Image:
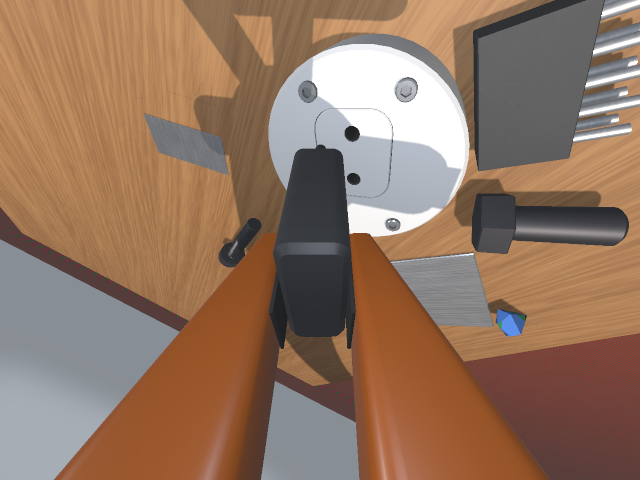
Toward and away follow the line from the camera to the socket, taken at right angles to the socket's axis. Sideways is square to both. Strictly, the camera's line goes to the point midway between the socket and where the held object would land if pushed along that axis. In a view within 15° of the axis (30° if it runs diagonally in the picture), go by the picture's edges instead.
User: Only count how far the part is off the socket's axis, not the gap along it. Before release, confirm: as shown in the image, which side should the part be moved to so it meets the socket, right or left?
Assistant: Right
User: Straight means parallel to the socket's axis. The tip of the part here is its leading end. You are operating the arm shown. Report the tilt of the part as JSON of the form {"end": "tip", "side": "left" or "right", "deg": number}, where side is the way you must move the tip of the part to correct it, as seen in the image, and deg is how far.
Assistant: {"end": "tip", "side": "right", "deg": 15.4}
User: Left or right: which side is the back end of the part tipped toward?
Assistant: Right
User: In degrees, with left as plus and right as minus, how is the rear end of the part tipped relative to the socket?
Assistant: -15.4°
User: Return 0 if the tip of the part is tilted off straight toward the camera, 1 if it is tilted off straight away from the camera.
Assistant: 1
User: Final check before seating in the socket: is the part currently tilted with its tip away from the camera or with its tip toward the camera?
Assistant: It is tilted with its tip 9.9° away from the camera.
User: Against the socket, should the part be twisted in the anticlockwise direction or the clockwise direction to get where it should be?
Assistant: anticlockwise
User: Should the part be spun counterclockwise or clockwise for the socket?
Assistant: Counterclockwise
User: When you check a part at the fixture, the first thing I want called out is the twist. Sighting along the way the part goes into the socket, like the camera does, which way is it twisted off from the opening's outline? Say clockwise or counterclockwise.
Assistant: clockwise
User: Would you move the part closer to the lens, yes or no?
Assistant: Yes
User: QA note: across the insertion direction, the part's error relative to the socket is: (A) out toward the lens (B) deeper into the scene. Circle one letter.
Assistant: B
